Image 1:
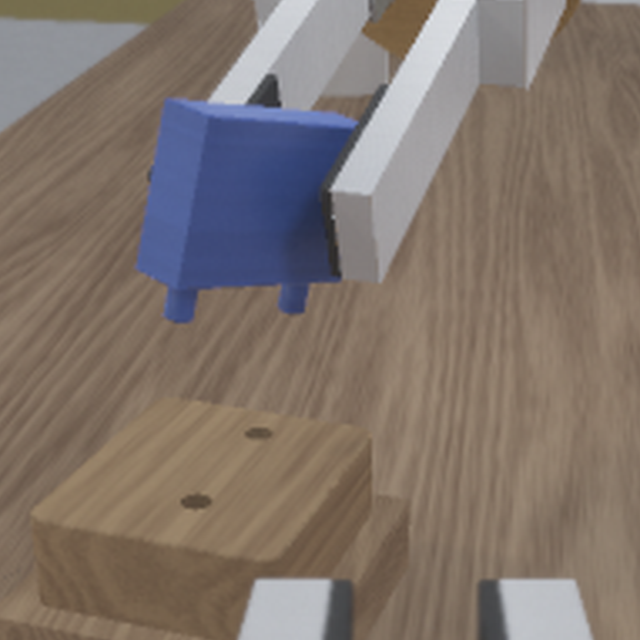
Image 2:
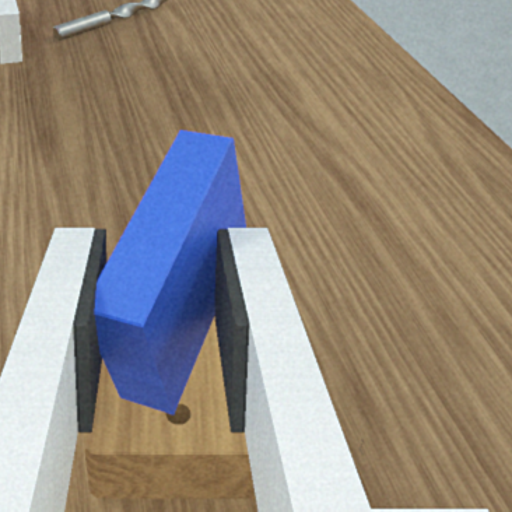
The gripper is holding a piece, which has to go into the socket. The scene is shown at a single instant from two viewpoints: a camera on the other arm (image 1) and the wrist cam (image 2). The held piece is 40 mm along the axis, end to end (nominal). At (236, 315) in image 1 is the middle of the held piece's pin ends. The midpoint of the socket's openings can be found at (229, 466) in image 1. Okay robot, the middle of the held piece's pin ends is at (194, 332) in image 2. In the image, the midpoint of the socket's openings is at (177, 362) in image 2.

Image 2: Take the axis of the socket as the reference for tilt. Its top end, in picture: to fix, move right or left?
right
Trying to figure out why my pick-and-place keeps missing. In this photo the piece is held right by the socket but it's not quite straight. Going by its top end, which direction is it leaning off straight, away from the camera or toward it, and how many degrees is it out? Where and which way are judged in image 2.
Toward the camera, 10°
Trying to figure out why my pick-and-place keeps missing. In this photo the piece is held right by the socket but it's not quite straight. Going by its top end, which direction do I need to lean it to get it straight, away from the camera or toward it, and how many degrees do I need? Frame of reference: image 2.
Away from the camera, 10°
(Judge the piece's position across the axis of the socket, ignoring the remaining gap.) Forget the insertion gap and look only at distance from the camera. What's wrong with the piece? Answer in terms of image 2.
Too close to the camera.
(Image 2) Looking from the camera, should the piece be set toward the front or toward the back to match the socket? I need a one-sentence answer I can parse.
It should be set toward the back.
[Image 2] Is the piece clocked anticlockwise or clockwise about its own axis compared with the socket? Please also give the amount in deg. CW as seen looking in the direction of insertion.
clockwise, 24°
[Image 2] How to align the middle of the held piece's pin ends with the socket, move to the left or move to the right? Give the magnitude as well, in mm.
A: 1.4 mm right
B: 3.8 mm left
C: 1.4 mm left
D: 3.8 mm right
B
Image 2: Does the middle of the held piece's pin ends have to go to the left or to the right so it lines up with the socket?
left
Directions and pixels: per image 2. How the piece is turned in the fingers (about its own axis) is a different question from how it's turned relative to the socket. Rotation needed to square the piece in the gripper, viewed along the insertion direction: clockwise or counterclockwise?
Counterclockwise
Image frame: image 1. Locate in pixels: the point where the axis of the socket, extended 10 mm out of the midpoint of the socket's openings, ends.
(227, 420)
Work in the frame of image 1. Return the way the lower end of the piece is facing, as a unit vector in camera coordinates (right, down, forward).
[-0.24, 0.90, 0.36]
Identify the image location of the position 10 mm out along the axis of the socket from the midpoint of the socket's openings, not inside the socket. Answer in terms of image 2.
(177, 336)
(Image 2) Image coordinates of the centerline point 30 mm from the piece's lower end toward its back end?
(171, 248)
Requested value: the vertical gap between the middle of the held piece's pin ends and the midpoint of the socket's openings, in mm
26.2 mm
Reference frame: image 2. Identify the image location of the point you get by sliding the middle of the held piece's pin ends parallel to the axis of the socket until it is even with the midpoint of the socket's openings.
(191, 406)
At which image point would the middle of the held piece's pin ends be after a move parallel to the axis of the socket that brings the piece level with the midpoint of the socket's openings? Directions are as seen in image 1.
(240, 435)
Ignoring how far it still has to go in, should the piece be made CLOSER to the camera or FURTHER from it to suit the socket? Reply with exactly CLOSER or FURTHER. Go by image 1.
CLOSER
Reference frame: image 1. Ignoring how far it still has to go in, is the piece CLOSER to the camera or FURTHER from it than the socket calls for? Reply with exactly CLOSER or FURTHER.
FURTHER
